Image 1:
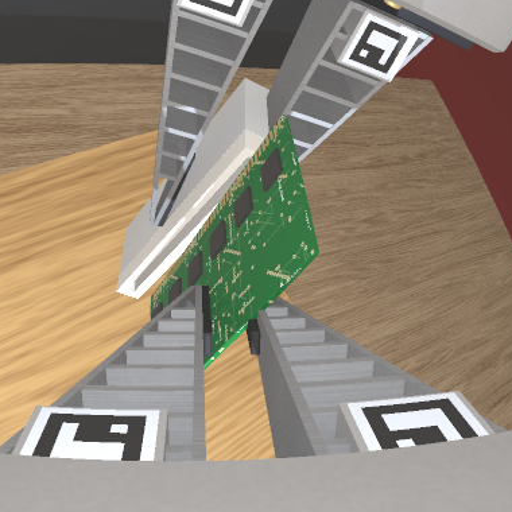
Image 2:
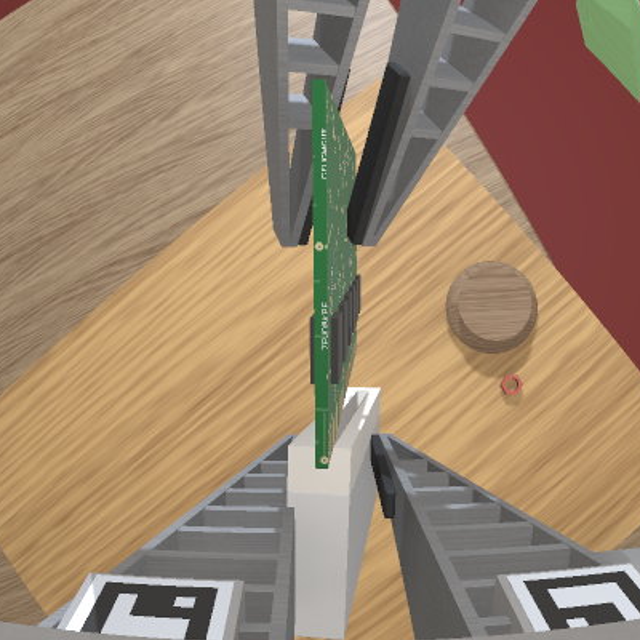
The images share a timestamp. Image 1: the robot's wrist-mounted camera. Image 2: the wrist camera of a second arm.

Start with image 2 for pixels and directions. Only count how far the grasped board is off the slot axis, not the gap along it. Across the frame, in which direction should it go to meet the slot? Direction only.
right
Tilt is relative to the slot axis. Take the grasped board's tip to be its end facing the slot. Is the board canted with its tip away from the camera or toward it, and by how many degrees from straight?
Tip away from the camera, 8°
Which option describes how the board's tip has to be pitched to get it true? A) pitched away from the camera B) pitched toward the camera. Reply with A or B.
B
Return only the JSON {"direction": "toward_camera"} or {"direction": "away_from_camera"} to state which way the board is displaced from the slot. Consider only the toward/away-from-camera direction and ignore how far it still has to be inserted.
{"direction": "toward_camera"}
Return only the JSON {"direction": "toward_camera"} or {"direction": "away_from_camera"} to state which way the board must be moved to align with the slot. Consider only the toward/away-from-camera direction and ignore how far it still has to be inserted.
{"direction": "away_from_camera"}
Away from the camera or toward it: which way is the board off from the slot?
toward
